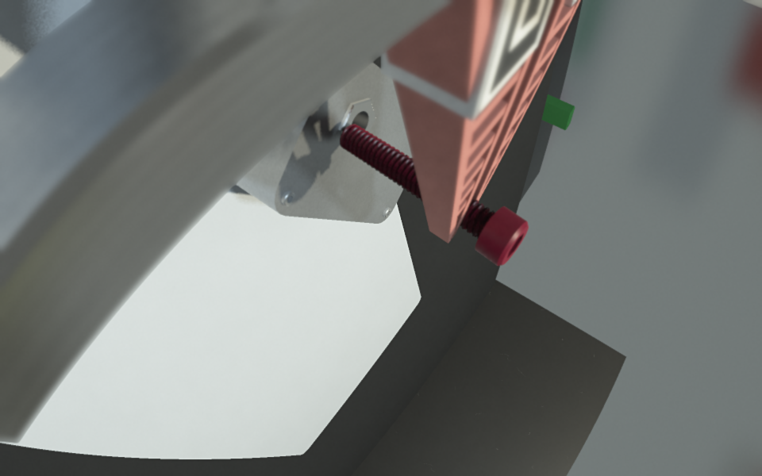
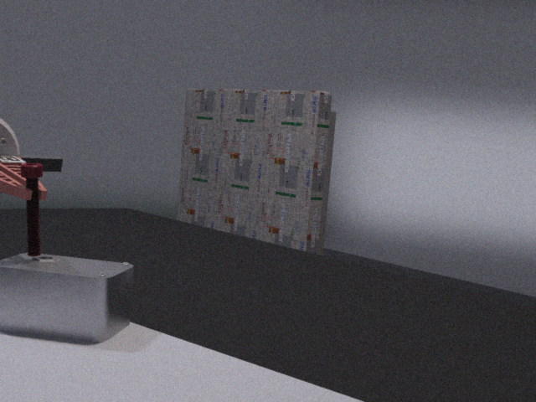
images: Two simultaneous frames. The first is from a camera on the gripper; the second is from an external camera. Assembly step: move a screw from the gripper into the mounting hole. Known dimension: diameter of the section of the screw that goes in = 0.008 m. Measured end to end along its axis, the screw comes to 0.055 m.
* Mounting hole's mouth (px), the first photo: (359, 124)
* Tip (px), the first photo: (348, 135)
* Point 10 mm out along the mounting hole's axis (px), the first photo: (386, 136)
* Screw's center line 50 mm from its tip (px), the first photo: (497, 233)
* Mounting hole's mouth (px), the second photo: (45, 257)
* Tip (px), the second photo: (34, 254)
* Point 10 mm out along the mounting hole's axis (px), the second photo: (46, 241)
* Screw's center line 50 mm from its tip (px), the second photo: (31, 172)
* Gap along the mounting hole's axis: 1.9 mm
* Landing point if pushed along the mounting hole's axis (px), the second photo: (34, 258)
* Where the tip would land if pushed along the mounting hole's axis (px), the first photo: (343, 133)

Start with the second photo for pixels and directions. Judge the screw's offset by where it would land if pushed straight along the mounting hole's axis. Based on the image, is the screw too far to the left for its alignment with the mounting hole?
Yes

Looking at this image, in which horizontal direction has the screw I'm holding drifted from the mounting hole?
To the left.

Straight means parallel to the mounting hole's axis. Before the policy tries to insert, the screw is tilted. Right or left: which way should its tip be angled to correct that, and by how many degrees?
Left, 4 degrees

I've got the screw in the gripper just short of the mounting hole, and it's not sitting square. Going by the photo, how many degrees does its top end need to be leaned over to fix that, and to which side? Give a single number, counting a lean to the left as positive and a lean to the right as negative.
-4°

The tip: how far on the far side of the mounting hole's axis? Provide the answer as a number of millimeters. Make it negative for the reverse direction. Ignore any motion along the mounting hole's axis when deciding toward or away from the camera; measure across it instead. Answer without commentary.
-1.7

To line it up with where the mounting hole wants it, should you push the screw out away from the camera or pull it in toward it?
Push out

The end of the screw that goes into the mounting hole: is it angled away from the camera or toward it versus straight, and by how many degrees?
Away from the camera, 4°

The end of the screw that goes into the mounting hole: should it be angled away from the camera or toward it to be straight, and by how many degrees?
Toward the camera, 4°

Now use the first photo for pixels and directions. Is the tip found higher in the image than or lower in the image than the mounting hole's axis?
Lower

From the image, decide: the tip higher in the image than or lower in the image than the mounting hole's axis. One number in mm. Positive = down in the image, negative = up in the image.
4.5
